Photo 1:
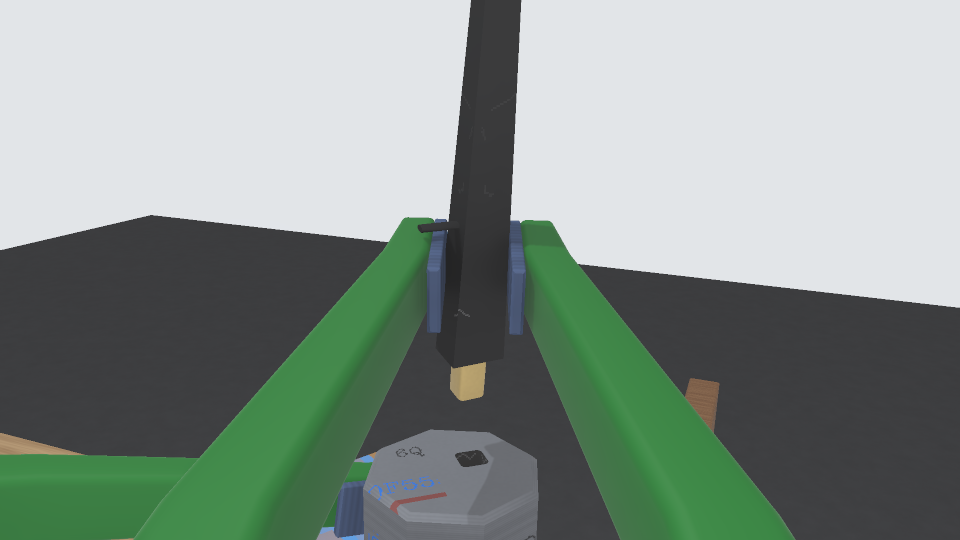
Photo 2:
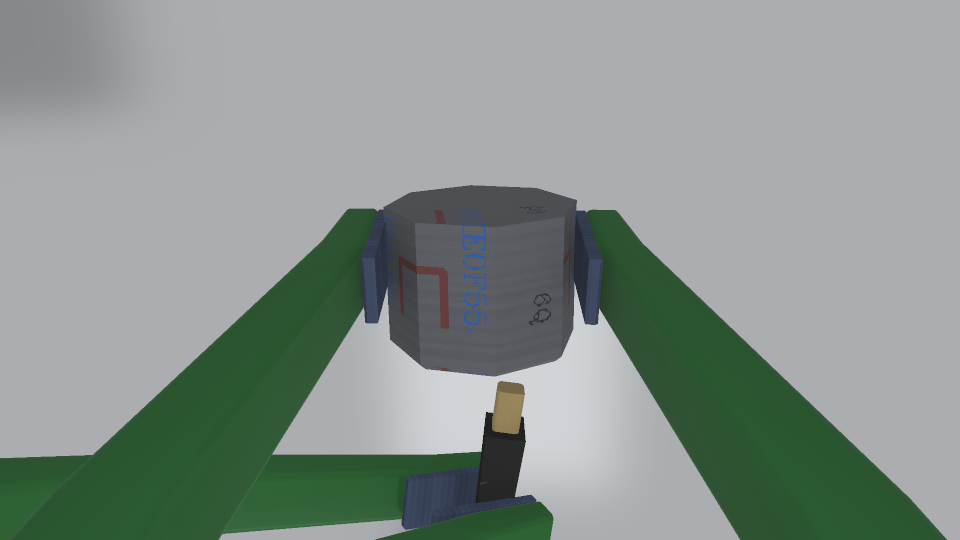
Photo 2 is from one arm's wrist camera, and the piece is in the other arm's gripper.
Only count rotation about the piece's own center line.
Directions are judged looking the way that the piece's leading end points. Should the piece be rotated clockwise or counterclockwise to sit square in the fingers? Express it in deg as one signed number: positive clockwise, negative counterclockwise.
27

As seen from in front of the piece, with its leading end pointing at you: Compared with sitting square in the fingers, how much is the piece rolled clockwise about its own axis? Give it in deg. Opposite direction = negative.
27
